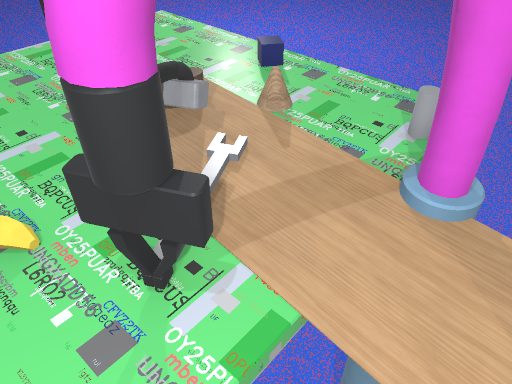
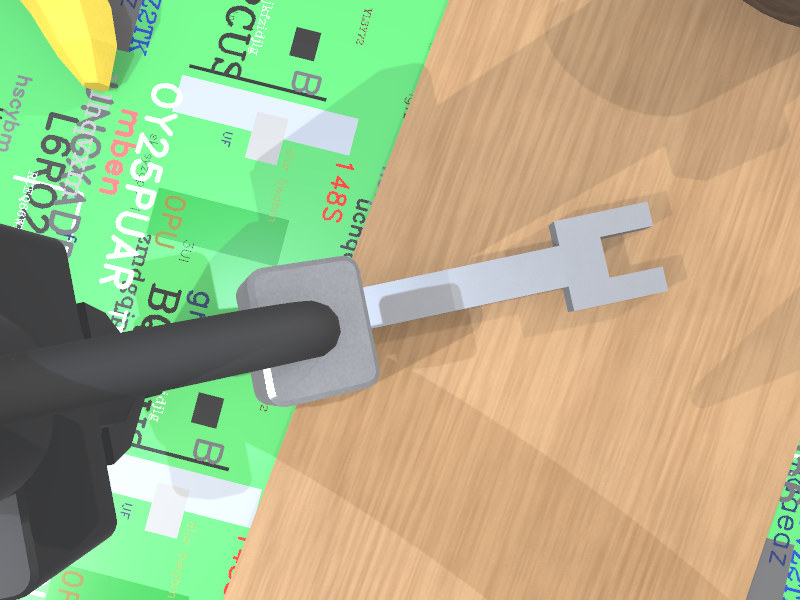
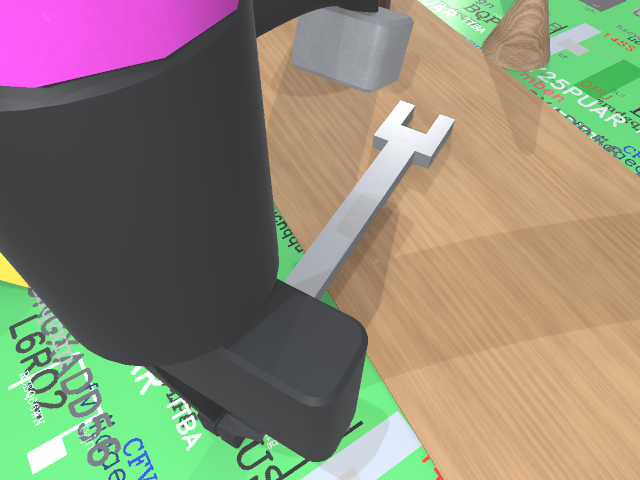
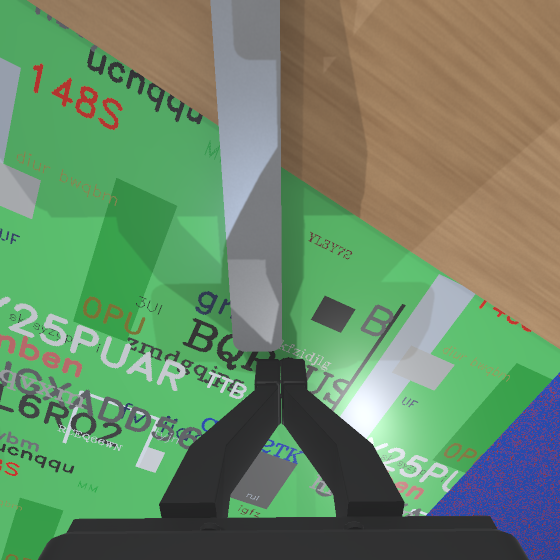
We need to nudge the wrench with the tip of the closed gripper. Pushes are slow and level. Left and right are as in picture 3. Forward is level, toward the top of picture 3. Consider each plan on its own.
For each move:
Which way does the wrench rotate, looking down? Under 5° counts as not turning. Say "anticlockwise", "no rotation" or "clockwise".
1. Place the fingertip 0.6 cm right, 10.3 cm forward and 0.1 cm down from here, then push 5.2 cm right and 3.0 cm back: anticlockwise
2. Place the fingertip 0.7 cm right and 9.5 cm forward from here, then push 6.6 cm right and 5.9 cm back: anticlockwise
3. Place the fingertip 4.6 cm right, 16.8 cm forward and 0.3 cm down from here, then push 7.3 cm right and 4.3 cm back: clockwise
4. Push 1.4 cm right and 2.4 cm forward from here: no rotation
